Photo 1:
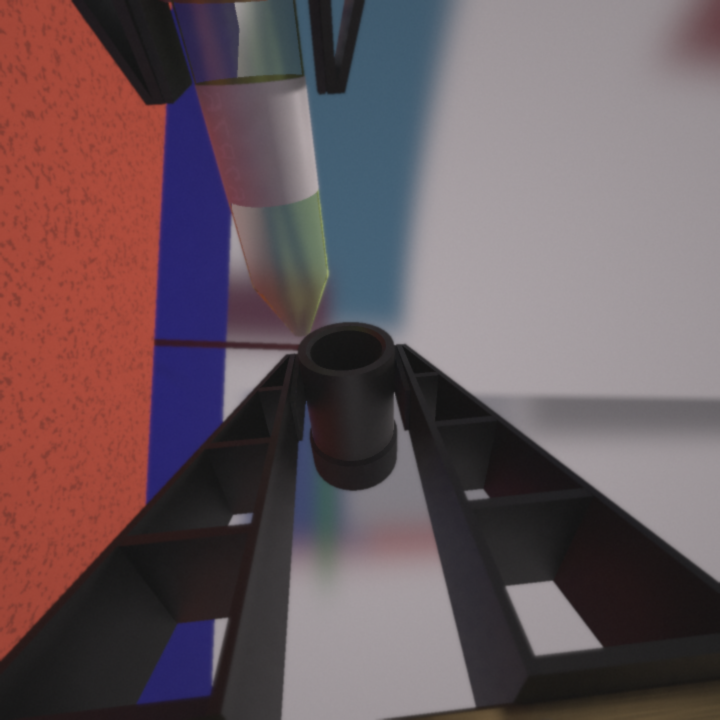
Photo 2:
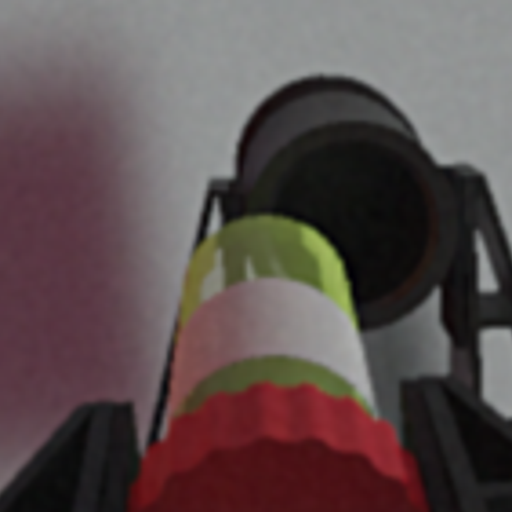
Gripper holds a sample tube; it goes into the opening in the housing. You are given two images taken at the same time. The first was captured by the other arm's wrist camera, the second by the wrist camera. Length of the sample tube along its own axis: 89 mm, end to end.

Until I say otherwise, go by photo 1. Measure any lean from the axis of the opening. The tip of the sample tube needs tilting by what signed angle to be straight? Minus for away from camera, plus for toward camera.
+6°
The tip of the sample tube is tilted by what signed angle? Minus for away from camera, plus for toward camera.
-6°
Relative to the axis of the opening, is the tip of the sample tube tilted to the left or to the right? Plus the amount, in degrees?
1° right
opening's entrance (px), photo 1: (345, 346)
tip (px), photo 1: (301, 331)
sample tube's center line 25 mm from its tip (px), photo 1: (287, 261)
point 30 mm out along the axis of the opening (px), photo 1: (338, 261)
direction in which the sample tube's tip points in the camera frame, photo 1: [0.05, 0.74, 0.67]
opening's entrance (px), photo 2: (351, 229)
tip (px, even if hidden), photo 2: (261, 247)
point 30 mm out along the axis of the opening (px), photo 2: (371, 276)
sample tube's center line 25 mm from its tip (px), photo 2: (265, 309)
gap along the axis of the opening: 7.5 mm
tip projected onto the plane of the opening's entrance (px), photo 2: (260, 237)
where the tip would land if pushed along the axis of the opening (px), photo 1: (304, 350)
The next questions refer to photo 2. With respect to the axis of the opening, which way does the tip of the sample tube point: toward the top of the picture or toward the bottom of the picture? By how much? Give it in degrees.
6° up
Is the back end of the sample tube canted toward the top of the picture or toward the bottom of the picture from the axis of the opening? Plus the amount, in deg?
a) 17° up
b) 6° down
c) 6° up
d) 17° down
b
